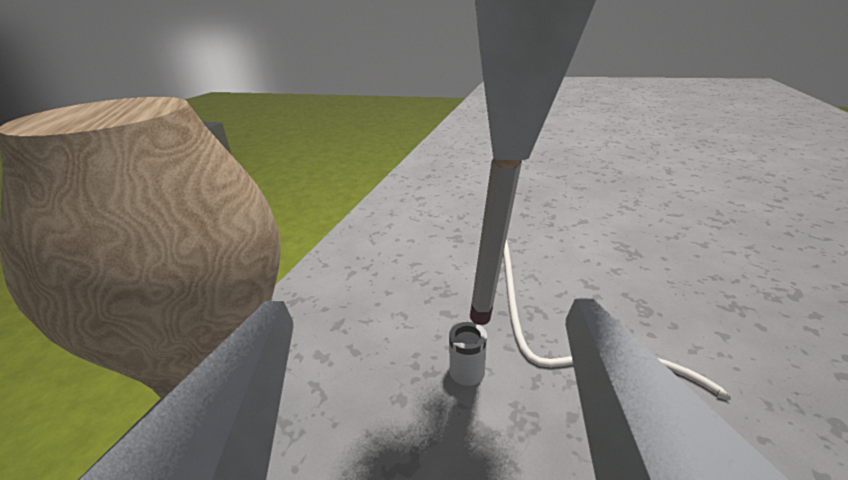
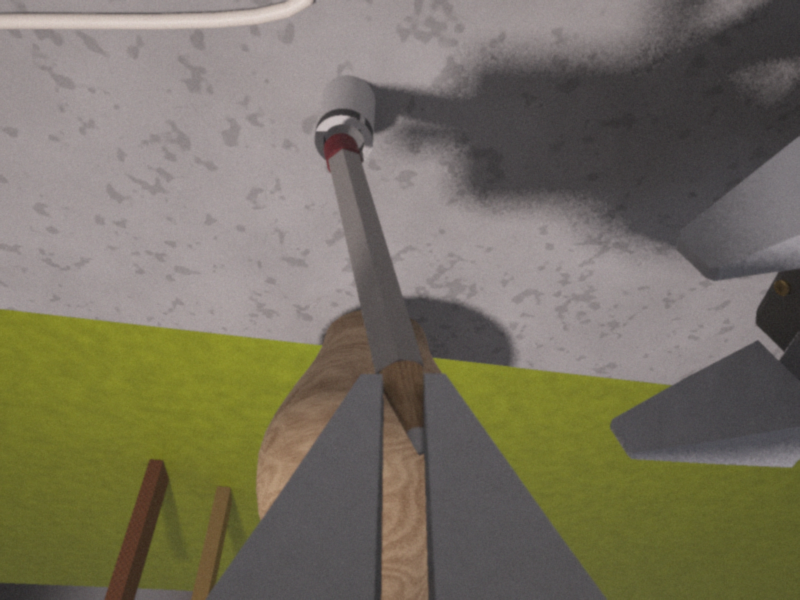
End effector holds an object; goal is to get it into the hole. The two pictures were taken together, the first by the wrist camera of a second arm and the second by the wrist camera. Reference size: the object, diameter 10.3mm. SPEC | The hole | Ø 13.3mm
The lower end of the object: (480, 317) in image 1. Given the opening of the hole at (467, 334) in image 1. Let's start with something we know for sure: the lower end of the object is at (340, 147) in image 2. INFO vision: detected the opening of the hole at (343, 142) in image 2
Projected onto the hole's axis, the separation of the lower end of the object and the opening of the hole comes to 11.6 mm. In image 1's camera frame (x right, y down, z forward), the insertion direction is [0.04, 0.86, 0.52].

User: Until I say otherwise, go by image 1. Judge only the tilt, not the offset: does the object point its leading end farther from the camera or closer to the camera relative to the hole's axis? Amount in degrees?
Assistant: farther, 12 degrees
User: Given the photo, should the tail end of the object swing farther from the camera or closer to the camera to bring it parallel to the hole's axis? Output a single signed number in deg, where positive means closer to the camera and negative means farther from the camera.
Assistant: -12
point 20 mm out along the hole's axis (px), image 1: (468, 303)
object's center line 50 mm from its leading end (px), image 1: (492, 242)
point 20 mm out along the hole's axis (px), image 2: (339, 179)
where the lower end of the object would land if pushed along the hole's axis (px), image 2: (343, 126)
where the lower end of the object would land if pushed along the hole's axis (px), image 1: (479, 335)
